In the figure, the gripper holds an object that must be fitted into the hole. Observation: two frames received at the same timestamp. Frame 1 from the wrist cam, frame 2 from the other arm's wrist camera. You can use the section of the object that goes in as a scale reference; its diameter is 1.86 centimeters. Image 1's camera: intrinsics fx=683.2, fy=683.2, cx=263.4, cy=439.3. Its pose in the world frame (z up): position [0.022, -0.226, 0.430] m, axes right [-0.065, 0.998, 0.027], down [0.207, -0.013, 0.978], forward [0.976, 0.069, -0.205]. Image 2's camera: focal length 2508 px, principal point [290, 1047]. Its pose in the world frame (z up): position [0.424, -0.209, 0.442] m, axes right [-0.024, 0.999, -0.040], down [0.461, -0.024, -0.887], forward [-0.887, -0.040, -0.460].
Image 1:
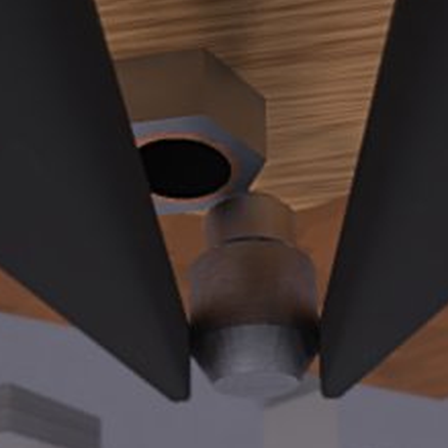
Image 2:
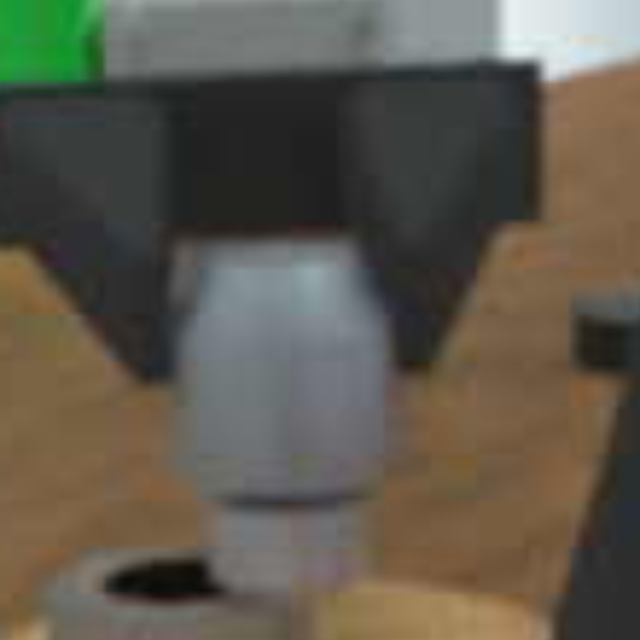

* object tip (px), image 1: [250, 209]
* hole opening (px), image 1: [179, 170]
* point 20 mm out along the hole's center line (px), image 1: [179, 271]
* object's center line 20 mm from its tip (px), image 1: [253, 301]
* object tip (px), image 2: [290, 591]
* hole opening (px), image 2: [180, 580]
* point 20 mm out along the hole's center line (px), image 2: [169, 410]
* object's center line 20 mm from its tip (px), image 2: [285, 415]
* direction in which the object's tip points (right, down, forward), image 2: [0.03, 0.90, 0.43]
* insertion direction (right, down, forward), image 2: [0.04, 0.89, 0.46]
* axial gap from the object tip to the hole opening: 1.5 mm
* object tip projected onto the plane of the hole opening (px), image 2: [291, 604]
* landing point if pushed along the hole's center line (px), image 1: [249, 203]
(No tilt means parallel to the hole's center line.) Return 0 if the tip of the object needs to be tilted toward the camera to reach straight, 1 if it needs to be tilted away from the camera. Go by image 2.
1
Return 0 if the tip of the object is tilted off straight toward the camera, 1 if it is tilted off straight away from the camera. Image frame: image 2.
0
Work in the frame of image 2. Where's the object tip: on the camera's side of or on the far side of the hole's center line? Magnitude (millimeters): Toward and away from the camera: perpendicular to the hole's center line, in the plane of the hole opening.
11.6 mm to the camera's side
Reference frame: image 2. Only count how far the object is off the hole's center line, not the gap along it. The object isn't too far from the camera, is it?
No, it isn't.
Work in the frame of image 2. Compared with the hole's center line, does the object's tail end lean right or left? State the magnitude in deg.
0.5 degrees right
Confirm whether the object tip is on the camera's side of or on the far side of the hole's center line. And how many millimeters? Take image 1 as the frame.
10.8 mm to the far side
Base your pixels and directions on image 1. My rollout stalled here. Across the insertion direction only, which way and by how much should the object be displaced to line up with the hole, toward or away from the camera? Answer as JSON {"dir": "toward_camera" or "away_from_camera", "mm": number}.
{"dir": "toward_camera", "mm": 10.8}
